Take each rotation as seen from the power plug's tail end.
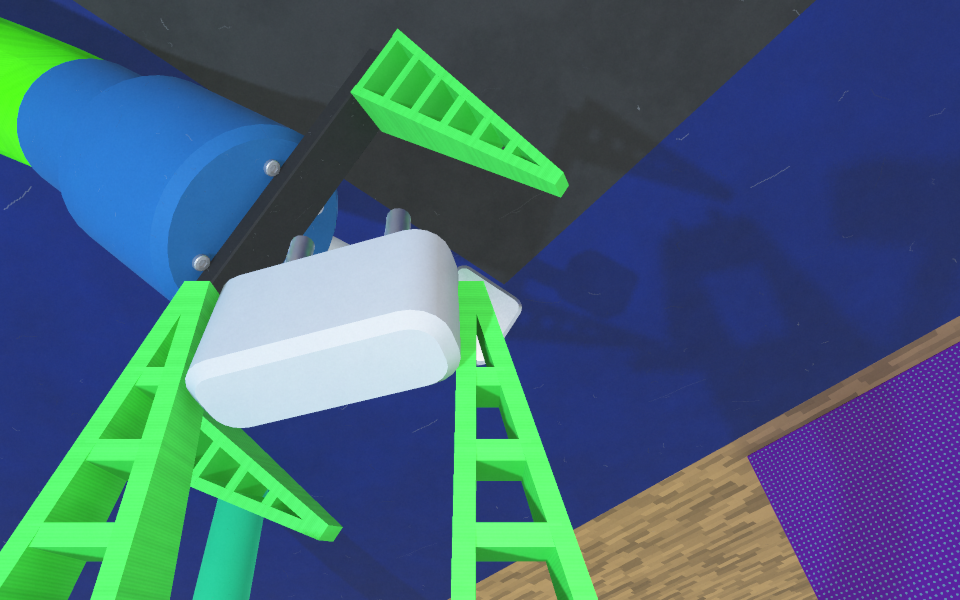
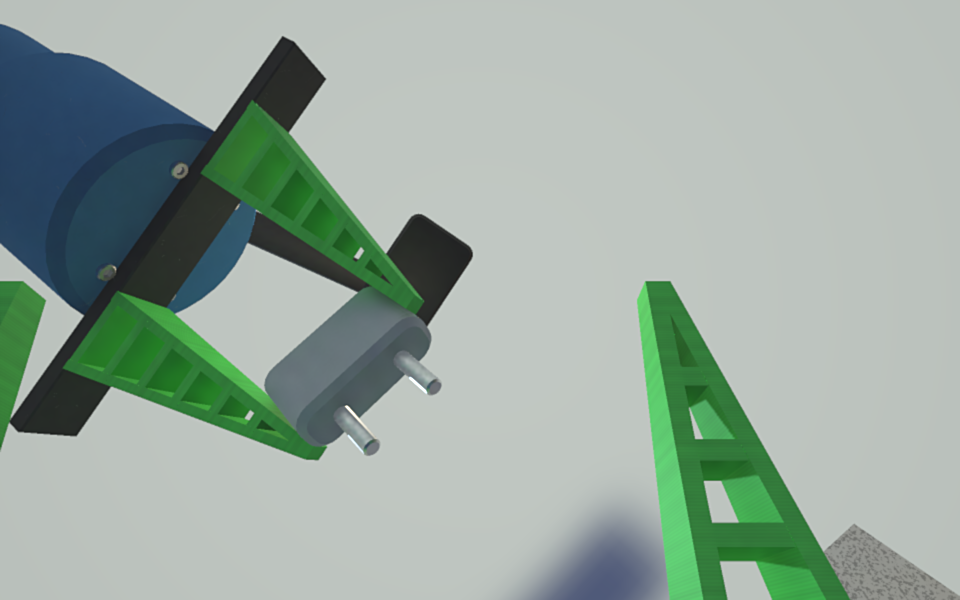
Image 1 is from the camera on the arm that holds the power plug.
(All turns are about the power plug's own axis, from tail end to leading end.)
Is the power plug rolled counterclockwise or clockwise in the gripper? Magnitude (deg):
Counterclockwise, 16°

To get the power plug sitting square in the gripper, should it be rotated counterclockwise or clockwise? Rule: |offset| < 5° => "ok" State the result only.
Clockwise
